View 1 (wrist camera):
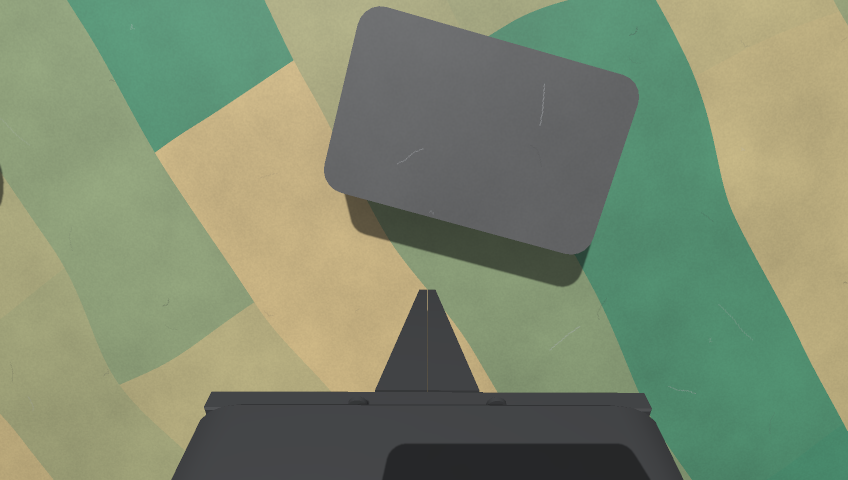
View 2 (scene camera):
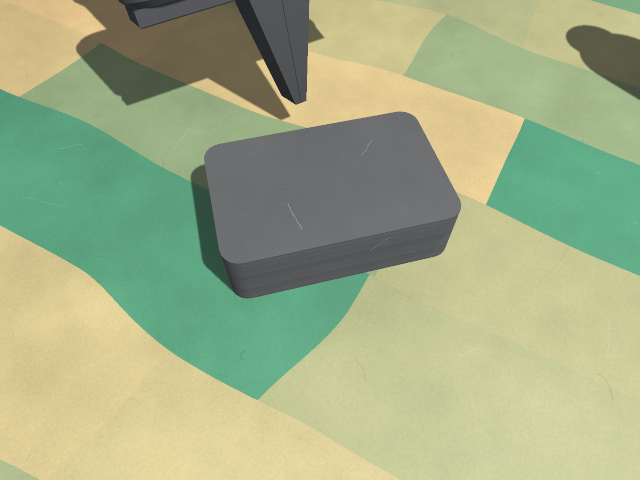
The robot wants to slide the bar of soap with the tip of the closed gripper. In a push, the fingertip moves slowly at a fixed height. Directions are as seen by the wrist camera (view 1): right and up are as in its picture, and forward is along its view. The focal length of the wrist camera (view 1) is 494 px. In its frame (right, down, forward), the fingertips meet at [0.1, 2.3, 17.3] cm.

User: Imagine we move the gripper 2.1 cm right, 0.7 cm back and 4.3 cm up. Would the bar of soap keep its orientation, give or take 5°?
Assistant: No.
